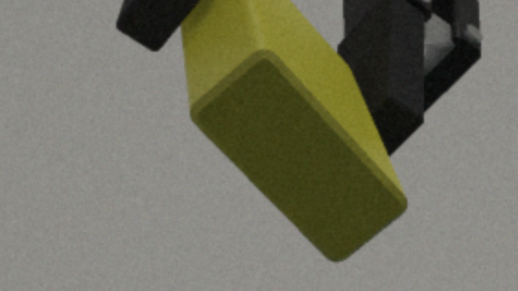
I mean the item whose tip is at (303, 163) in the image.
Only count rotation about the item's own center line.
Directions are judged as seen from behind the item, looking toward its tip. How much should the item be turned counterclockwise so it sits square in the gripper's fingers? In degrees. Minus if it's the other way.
-14
